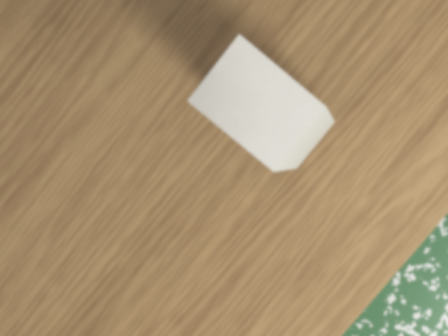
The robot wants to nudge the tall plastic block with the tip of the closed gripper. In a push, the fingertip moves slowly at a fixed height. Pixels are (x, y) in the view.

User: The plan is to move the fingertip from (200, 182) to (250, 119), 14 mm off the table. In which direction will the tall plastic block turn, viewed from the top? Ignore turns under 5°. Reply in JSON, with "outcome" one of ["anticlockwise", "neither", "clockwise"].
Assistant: {"outcome": "clockwise"}
